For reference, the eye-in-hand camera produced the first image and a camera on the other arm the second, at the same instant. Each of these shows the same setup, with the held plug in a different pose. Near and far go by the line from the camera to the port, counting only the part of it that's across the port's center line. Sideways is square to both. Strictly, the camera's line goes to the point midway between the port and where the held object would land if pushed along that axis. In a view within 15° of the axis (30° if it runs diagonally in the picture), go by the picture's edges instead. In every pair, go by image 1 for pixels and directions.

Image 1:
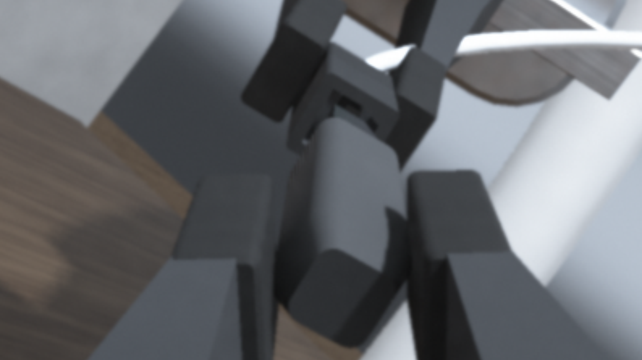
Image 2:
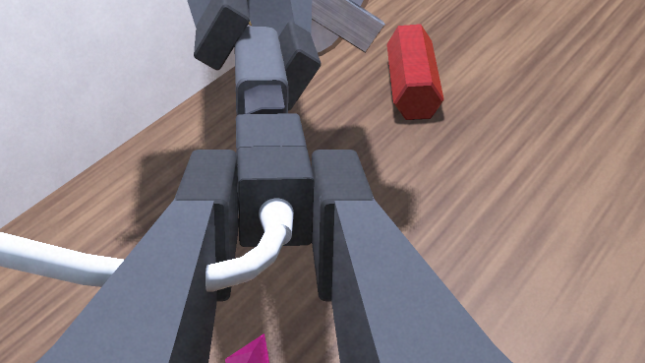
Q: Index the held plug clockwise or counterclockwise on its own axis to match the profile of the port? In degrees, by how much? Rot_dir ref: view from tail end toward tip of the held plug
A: 0 deg
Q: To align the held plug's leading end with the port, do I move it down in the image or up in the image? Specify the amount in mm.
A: 0.0 mm
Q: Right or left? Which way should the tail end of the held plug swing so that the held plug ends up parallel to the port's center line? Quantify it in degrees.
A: 0 deg

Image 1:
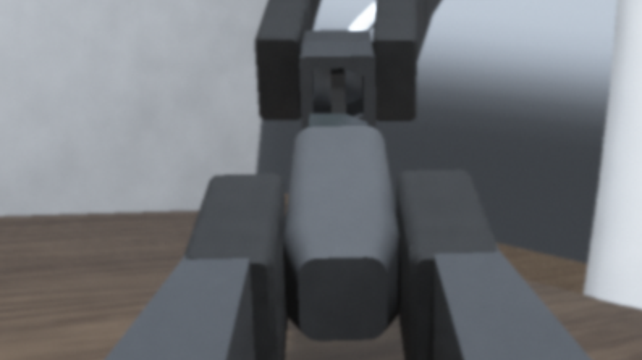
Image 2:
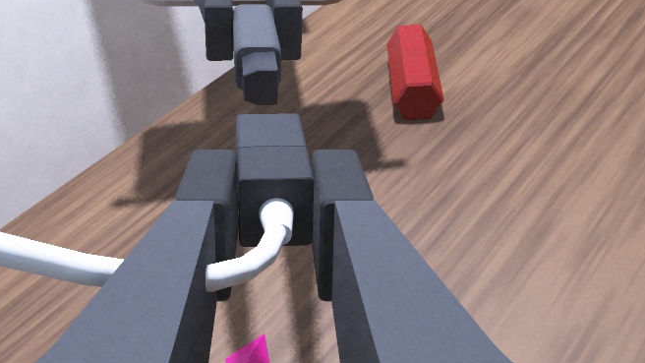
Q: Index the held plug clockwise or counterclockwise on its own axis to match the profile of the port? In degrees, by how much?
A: 0 deg
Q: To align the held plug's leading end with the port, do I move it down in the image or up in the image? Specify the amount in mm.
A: 0.0 mm
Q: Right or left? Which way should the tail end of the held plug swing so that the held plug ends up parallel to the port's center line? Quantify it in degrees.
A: 0 deg

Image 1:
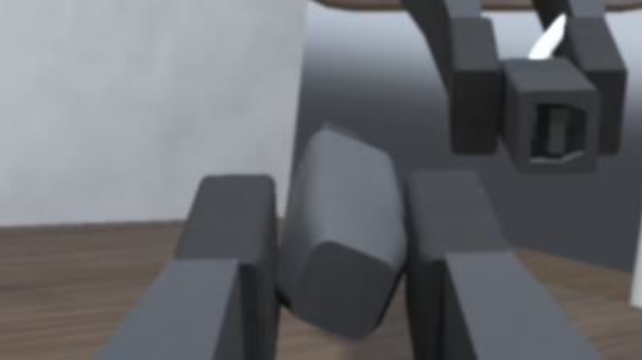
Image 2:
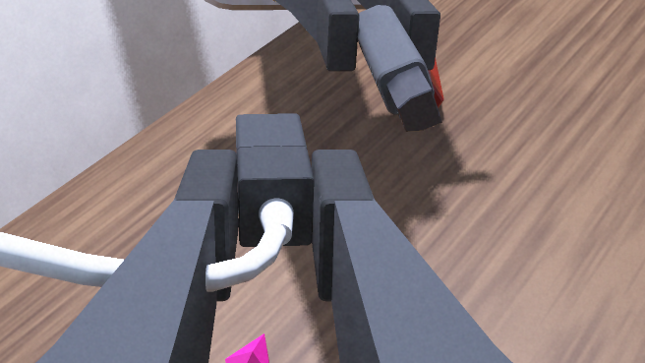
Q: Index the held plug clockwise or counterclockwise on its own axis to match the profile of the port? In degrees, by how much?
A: counterclockwise, 24 deg
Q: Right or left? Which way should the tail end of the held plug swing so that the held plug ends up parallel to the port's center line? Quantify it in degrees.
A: left, 1 deg
